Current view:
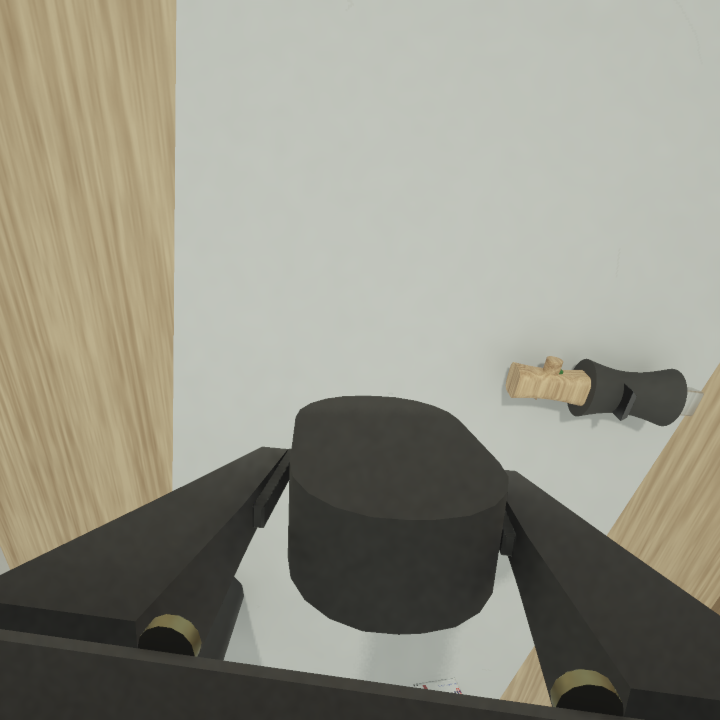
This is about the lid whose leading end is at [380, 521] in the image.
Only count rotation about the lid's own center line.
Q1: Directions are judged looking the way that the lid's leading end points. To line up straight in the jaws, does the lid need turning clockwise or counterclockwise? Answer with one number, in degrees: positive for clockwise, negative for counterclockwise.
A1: 12

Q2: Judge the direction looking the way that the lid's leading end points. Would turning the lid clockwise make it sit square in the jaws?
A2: yes

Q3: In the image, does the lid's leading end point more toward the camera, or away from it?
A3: away

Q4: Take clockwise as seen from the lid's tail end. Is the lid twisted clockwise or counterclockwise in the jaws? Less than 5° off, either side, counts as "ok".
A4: counterclockwise

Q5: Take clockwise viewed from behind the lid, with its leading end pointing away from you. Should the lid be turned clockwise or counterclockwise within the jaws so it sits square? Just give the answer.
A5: clockwise
